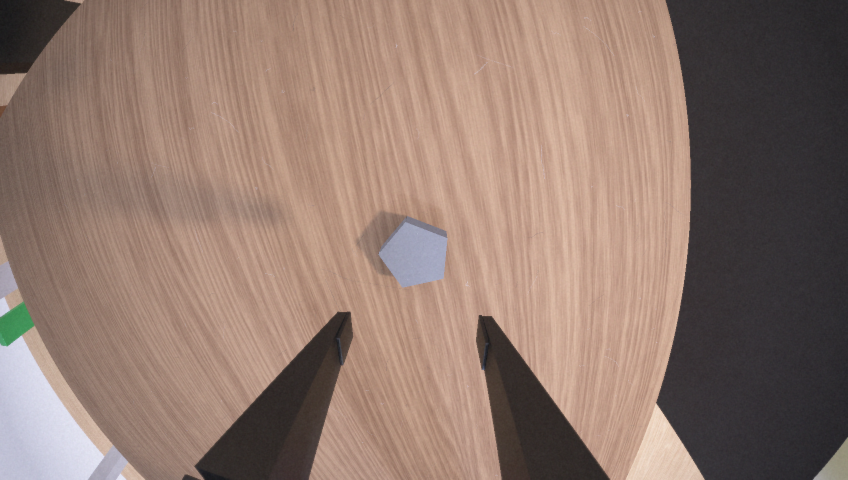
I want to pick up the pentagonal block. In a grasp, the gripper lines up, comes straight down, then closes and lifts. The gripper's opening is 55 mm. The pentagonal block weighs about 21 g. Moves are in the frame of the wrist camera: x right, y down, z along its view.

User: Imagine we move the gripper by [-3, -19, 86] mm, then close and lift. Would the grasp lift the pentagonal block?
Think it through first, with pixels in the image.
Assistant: Open fingertips: [373, 265] and [452, 267]
Their height above the table: 12 mm
Way in: clear.
The fingers overlap it by 4 mm from their tips.
Width at the pads: 41 mm
Once gripped, the pads press on it about 20° from head-on.
Weight: about 21 g
Center of mass: [415, 252], 9 mm horizontally from the middle of where it's gripped
The pads can hold that.
Answer: Yes.
